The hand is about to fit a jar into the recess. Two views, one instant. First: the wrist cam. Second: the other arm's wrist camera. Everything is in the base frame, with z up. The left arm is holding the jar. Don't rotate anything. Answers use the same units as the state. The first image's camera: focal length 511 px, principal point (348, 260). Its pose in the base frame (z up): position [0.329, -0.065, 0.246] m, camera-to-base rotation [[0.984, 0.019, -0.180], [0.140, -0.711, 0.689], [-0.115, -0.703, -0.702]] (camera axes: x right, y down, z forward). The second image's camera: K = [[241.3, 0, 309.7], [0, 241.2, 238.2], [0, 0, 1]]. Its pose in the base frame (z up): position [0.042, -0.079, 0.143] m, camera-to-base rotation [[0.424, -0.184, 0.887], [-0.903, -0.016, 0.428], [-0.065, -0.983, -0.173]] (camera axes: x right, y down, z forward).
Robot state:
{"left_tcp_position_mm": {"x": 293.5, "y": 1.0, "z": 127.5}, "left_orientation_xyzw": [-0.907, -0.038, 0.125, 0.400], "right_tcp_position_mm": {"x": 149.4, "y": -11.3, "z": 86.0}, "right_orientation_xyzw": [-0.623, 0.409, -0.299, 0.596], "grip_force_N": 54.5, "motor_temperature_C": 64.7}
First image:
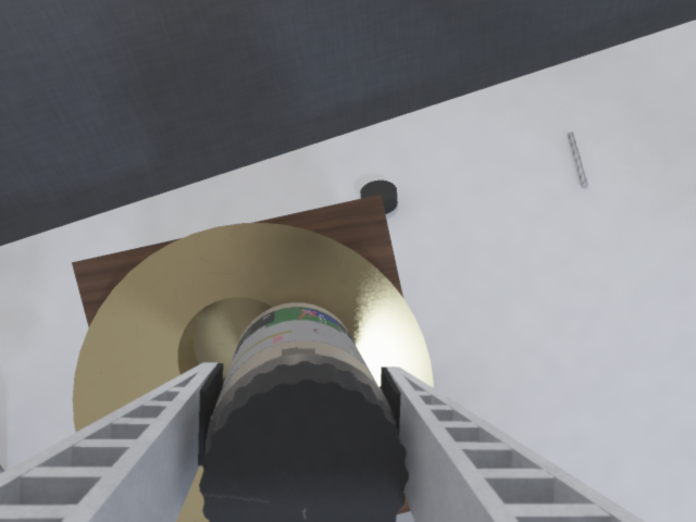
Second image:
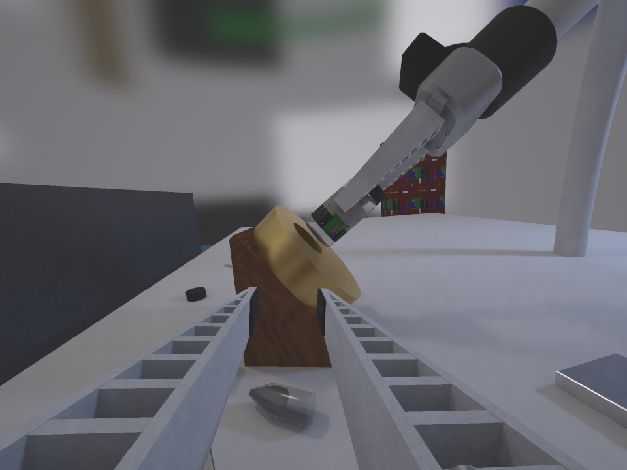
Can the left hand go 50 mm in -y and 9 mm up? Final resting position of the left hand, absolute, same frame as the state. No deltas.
{"x": 293.5, "y": -49.0, "z": 136.5}

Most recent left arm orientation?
[-0.907, -0.038, 0.125, 0.400]
